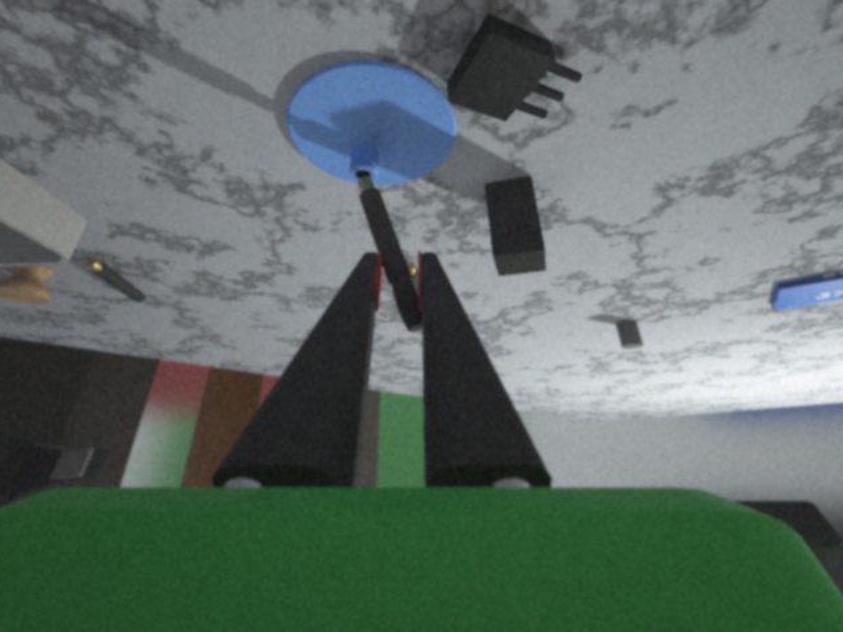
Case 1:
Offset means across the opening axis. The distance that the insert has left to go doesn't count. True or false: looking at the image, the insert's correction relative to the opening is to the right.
False
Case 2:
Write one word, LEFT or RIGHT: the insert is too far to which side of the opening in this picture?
RIGHT
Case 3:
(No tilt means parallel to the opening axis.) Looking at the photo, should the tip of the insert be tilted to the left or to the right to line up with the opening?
To the right.
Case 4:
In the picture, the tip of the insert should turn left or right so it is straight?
right
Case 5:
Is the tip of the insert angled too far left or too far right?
Too far left
